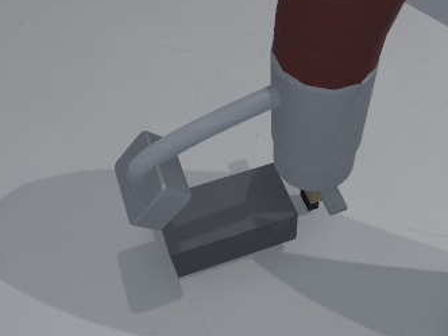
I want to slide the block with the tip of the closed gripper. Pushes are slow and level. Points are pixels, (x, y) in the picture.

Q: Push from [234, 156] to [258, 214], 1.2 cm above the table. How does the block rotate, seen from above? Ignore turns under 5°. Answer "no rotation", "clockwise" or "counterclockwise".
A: clockwise
